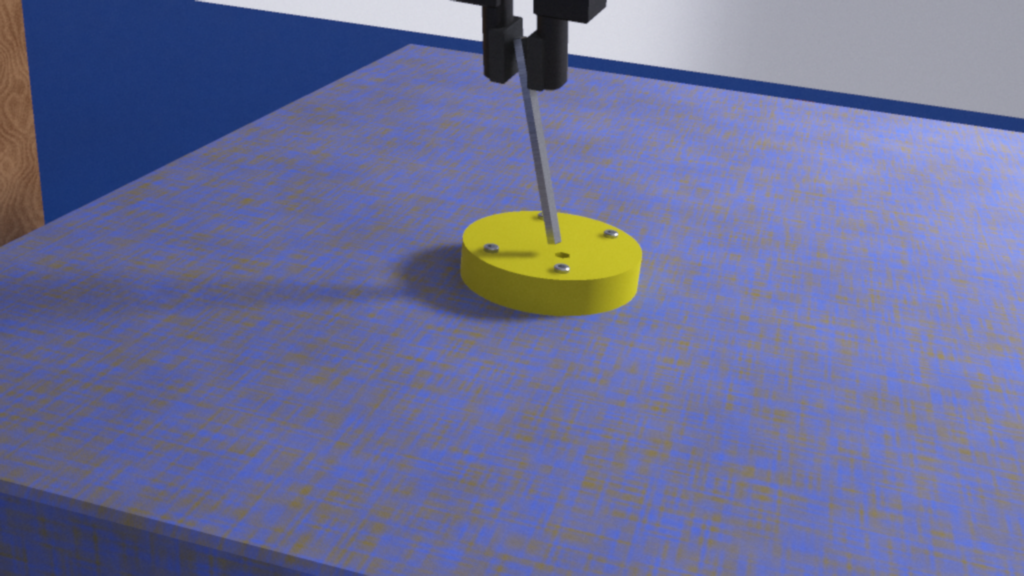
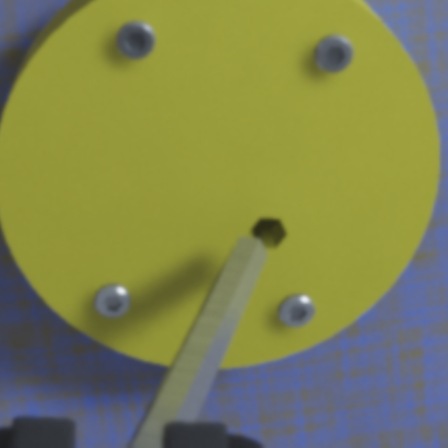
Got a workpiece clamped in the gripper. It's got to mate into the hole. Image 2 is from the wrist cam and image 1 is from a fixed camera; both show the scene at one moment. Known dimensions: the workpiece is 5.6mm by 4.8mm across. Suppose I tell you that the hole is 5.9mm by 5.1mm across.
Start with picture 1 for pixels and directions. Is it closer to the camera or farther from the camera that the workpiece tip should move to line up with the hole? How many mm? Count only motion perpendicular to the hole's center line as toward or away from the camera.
0 mm
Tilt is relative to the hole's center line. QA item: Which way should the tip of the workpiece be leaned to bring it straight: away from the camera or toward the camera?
The tip should be leaned 7° away from the camera.
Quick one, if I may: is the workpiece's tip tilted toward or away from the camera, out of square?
Toward
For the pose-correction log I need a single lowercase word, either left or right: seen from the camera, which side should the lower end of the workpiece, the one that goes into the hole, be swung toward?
left
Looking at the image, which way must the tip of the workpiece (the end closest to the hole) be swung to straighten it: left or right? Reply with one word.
left
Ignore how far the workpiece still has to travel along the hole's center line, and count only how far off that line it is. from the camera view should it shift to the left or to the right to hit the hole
to the right
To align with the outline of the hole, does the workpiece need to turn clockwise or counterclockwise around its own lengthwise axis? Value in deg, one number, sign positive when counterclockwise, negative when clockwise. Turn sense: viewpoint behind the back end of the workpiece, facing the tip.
-3
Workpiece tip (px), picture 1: [554, 242]
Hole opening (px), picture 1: [562, 255]
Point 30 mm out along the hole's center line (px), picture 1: [571, 174]
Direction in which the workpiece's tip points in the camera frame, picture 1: [0.17, 0.94, 0.28]
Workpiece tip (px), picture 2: [249, 251]
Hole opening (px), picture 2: [267, 233]
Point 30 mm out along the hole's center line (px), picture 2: [295, 337]
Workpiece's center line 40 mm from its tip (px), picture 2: [179, 397]
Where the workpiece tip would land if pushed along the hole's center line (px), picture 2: [246, 238]
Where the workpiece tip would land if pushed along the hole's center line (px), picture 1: [553, 253]
